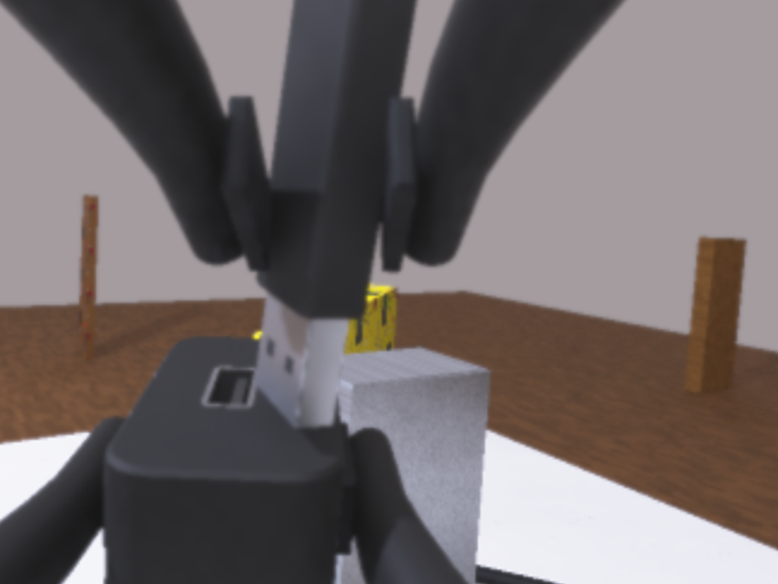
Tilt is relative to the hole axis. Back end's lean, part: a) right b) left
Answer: a
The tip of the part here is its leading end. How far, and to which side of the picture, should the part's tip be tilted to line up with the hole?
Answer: 5° to the right
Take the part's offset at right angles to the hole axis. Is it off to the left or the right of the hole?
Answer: right
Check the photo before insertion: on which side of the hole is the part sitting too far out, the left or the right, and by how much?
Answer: The right, 7.0 mm
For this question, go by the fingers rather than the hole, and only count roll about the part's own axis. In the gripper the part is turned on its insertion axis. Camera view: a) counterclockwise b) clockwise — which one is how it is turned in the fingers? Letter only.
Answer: a
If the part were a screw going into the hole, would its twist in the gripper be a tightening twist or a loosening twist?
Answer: It would be a loosening twist of 28 degrees.
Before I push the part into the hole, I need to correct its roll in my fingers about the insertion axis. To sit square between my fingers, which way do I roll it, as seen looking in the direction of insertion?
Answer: Clockwise
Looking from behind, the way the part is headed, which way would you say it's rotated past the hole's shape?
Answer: Counterclockwise.
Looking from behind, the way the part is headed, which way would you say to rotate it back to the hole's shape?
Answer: Clockwise.
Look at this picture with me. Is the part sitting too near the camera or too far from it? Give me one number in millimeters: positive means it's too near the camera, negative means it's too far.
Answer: +11.3 mm
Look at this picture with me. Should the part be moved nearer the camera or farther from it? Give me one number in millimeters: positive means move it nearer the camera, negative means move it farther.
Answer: -11.3 mm
